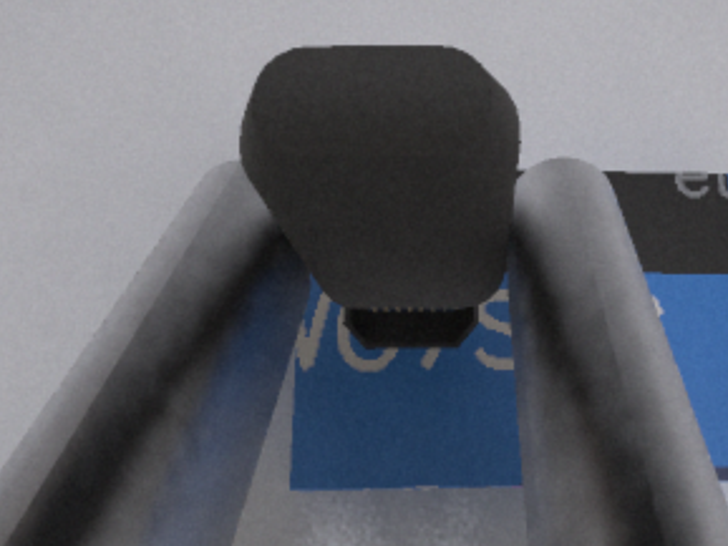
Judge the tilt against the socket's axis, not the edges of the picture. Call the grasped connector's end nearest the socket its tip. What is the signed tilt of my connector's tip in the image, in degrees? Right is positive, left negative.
5°
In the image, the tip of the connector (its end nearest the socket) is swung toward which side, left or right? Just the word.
right
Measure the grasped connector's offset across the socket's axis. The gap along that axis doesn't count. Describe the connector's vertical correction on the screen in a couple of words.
Move it down
